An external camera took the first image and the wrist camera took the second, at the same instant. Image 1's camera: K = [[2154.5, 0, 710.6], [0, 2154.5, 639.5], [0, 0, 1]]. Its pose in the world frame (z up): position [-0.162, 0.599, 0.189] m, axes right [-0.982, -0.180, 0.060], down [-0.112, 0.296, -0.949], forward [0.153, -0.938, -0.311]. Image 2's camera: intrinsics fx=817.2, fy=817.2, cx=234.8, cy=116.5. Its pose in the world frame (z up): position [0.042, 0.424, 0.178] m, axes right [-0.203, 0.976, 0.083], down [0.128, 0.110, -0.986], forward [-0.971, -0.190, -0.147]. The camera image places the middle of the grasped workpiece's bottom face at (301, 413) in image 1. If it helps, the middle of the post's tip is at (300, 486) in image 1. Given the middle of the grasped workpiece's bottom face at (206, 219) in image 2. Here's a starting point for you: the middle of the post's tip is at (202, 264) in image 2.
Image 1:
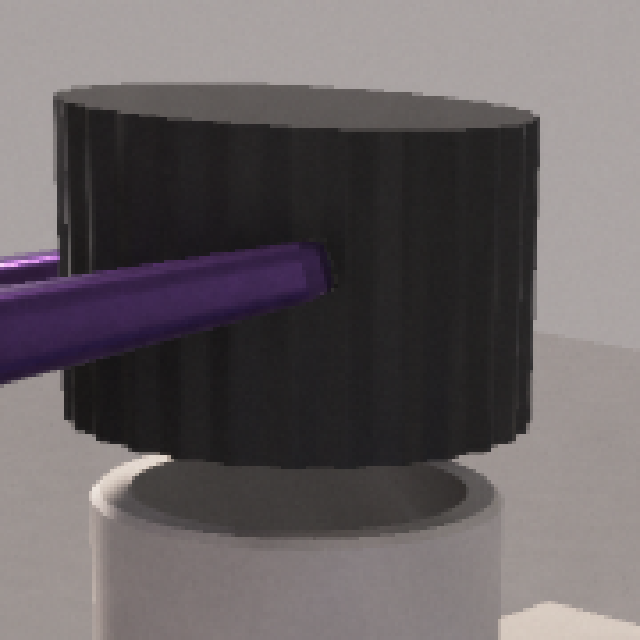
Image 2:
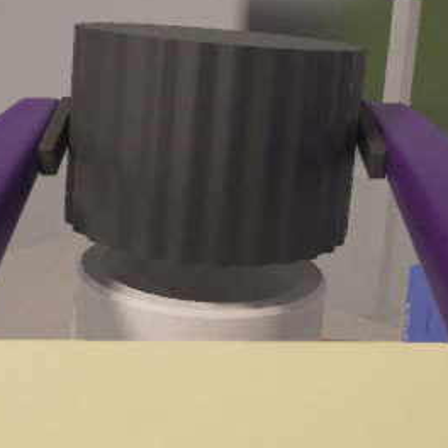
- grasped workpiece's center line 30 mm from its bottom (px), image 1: (302, 109)
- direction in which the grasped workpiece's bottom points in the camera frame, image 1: [-0.06, 0.95, 0.31]
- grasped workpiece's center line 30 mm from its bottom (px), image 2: (221, 37)
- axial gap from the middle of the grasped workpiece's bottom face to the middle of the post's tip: 7.6 mm
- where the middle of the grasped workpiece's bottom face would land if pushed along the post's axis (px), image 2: (202, 263)
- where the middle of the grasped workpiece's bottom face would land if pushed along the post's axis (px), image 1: (301, 486)
